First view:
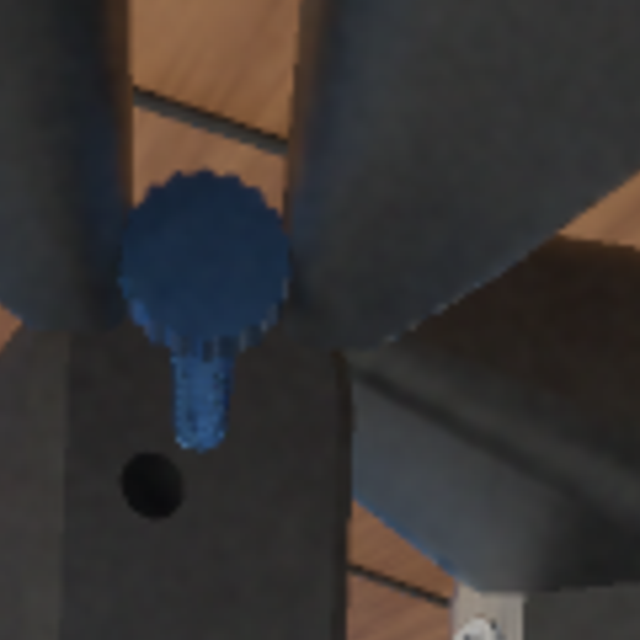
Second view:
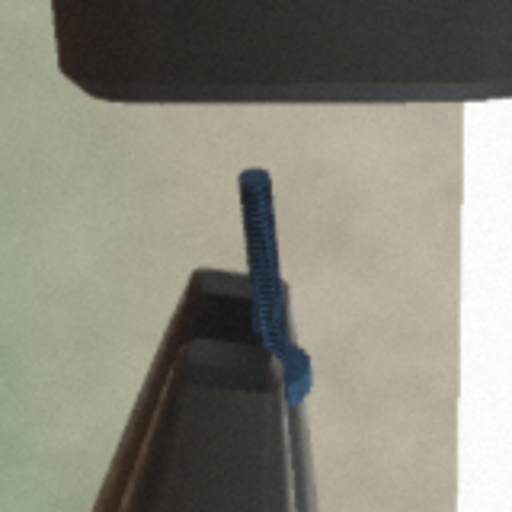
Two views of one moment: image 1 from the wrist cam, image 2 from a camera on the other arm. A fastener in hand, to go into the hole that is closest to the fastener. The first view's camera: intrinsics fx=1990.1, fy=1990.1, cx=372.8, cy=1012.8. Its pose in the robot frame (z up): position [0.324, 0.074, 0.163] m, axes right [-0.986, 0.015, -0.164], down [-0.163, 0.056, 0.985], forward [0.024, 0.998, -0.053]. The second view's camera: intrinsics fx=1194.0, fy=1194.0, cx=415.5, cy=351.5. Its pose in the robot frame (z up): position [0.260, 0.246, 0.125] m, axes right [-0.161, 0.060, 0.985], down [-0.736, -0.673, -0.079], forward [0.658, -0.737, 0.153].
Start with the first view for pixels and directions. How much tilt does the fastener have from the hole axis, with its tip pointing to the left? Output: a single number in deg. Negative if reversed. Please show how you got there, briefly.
Tip at [200, 424]
20 mm back along its center line: [204, 292]
If it were straight, that would be at [346, 305]
The difference has a component of 135.1 px to the left
At about 21.37 px/mm, that's 135.1 / 21.37 = 6.3 mm
Its rear end leans asin(6.3 / 20) = 18° that way, so its tip points to the right
Final answer: -18
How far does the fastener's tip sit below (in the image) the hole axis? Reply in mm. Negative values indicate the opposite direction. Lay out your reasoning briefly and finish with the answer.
Tip at [200, 424], hole at [153, 485]
Gap along the axis ≈ 8.4 mm
Pushed straight in, it lands at [153, 462]
Its miss has a component of 23.2 px toward the top of the picture
Scale that way ≈ 17.37 px/mm
Offset = 23.2 / 17.37 = 1.3 mm
Final answer: -1.3
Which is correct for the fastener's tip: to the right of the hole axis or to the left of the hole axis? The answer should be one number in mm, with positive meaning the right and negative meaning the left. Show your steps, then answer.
Tip at [200, 424], hole at [153, 485]
Gap along the axis ≈ 8.4 mm
Pushed straight in, it lands at [153, 462]
Its miss has a component of 0.2 px to the right
Scale that way ≈ 16.73 px/mm
Offset = 0.2 / 16.73 = 0.0 mm
Final answer: 0.0
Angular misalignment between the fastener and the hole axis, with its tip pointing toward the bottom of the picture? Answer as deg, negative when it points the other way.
0
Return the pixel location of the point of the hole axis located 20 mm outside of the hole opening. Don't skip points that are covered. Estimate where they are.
[278, 388]
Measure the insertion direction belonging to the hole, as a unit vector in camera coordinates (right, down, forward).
[-0.41, -0.01, 0.91]
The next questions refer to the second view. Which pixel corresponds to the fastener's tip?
[254, 176]
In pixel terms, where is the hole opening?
[264, 77]
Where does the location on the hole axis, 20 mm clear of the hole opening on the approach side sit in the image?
[275, 302]
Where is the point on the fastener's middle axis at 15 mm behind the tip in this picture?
[268, 311]
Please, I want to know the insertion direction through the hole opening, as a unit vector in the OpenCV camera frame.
[0.00, -0.92, -0.39]
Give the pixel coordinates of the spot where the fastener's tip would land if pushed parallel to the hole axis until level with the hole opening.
[248, 77]
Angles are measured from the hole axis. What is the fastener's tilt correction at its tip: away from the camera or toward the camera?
The tip needs 18° away from the camera.
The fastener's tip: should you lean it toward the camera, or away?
away
